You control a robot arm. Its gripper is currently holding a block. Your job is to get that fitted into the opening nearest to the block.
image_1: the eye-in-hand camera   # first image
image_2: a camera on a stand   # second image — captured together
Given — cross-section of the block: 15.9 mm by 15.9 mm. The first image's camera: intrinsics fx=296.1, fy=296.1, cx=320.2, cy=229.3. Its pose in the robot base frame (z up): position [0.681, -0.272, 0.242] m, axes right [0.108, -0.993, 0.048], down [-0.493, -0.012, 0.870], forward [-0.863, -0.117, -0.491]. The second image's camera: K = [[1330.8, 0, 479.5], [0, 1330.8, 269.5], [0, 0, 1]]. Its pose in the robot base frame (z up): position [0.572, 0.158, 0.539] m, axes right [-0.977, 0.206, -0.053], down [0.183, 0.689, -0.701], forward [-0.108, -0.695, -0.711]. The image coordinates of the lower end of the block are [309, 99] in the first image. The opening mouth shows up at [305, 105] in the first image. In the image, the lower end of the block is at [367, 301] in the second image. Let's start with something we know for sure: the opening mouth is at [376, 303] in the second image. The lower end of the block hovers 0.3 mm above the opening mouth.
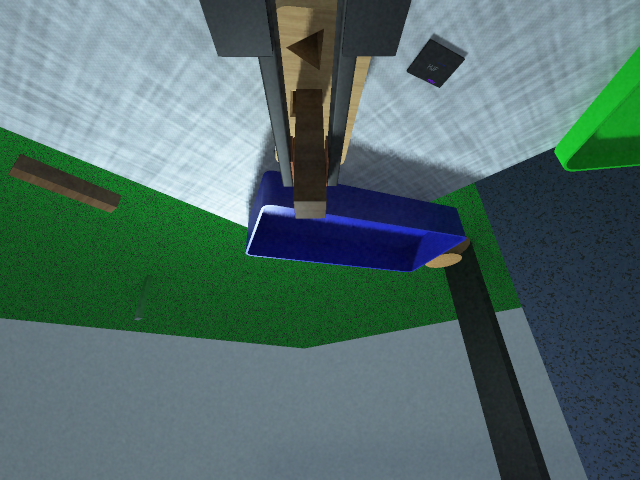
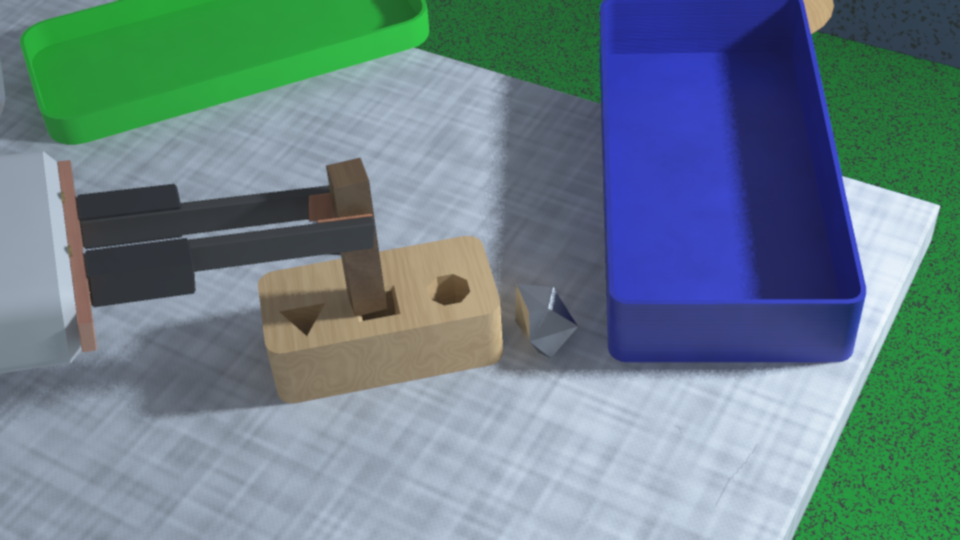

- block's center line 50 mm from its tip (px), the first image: [309, 159]
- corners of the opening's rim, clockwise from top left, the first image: [293, 92], [319, 94], [317, 116], [292, 114]
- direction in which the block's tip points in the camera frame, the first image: [-0.03, -0.87, 0.49]
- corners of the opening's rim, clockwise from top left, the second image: [357, 294], [391, 287], [396, 312], [362, 318]
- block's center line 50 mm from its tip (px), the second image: [355, 227]
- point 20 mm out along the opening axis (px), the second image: [372, 273]
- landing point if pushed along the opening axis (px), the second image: [367, 301]
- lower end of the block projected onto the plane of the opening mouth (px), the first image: [309, 99]
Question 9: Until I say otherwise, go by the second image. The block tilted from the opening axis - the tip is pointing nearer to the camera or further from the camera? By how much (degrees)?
further, 1 degree
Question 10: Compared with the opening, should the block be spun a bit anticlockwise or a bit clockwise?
clockwise
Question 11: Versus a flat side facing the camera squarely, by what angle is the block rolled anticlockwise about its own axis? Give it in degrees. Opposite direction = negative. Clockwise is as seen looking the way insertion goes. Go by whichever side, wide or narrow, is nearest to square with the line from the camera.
7
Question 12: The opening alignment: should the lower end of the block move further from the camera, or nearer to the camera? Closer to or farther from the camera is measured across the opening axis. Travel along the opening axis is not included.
nearer
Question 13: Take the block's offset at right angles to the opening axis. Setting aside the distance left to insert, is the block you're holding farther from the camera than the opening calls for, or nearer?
Farther
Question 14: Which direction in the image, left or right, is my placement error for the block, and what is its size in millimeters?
Left, 4 mm
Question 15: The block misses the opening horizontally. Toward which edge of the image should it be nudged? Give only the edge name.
right
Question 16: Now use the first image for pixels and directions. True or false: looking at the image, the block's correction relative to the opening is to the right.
False
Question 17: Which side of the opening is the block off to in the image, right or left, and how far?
Right, 2 mm
